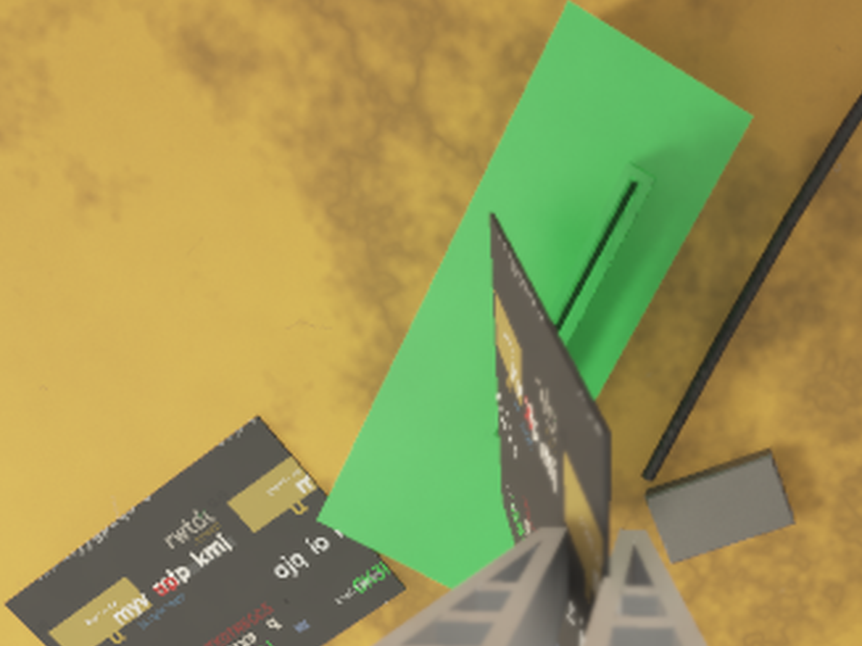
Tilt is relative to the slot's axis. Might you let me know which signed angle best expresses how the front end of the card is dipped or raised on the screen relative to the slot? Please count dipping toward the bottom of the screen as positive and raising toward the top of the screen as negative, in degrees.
-10°

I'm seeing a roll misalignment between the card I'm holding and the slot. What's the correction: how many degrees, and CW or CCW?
28° CW

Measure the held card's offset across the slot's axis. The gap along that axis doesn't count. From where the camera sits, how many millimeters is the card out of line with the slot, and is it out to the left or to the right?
10.3 mm, to the left

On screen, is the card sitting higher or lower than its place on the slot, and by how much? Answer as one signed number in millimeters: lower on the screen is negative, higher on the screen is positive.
-6.9 mm

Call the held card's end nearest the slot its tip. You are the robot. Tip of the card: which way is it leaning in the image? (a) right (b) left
b

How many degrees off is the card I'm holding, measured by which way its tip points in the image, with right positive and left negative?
-18°
